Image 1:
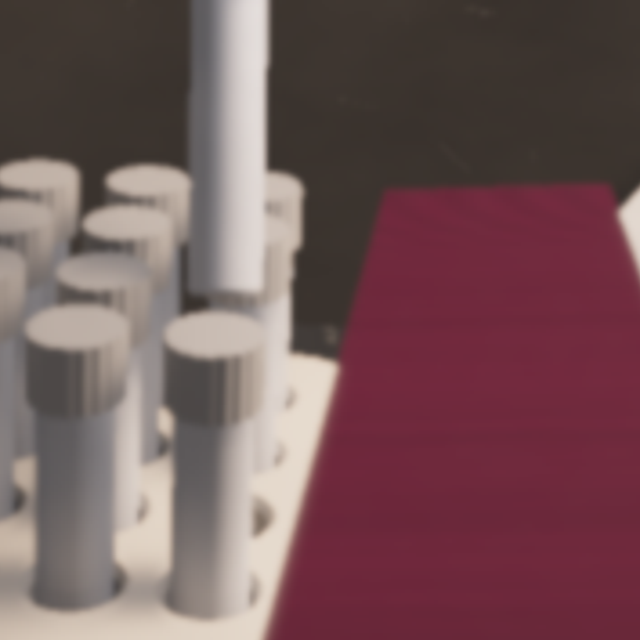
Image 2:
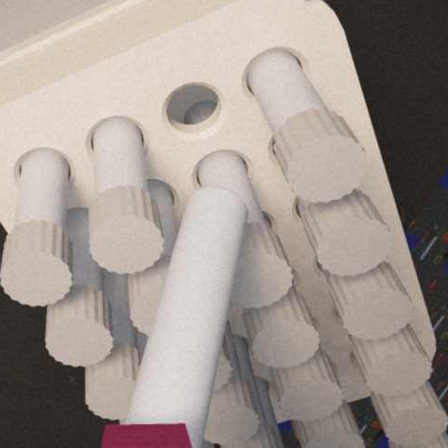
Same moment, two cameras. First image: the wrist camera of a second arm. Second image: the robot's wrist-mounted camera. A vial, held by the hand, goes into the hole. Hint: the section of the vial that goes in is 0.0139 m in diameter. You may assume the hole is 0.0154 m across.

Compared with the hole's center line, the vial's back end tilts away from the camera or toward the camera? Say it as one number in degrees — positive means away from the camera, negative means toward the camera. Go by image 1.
22

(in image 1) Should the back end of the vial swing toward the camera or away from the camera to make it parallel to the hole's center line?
Toward

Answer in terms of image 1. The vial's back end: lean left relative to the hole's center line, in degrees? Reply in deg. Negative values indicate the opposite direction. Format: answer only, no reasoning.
1

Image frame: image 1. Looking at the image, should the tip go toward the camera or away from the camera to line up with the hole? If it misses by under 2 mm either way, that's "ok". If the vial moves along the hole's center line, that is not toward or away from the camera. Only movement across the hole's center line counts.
ok

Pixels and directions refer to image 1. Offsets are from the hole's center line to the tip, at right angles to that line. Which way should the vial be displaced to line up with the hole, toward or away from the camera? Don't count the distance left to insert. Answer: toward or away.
toward

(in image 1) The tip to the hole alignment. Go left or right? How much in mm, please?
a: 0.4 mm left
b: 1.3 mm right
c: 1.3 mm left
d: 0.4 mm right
b

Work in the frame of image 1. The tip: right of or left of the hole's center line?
Left
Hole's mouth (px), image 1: (226, 515)
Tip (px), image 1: (224, 293)
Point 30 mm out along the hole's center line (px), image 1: (230, 364)
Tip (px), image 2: (218, 206)
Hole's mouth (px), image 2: (194, 112)
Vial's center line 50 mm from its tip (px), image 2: (170, 401)
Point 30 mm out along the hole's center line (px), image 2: (211, 169)
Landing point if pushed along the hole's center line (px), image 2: (192, 117)
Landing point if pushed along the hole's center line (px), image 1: (219, 512)

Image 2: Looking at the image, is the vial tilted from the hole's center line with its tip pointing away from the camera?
No

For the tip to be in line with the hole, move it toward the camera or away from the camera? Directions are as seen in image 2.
Toward
